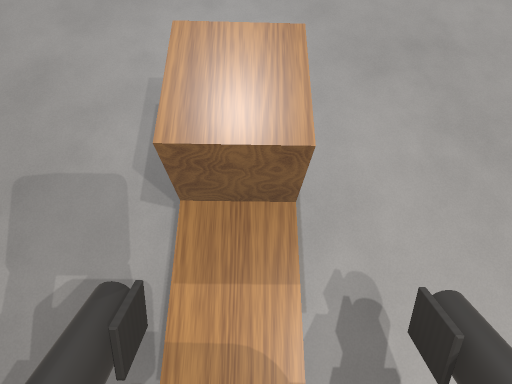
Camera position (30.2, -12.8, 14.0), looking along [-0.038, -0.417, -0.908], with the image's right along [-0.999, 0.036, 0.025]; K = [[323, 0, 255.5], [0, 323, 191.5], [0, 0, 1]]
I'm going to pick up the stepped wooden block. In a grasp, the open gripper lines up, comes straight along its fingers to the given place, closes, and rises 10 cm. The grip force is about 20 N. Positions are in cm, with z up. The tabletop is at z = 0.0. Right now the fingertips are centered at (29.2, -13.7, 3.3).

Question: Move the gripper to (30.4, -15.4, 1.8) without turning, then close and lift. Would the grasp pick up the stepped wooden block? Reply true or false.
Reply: false

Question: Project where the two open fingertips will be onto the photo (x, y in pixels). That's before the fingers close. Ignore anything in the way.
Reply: (129, 262) and (351, 268)

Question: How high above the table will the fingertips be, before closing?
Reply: 1.8 cm

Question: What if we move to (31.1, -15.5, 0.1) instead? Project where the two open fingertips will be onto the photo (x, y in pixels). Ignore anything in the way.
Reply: (125, 267) and (322, 272)

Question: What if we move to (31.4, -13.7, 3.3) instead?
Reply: (72, 305) and (341, 312)

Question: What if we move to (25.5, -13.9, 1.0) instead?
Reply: (260, 301) and (476, 306)
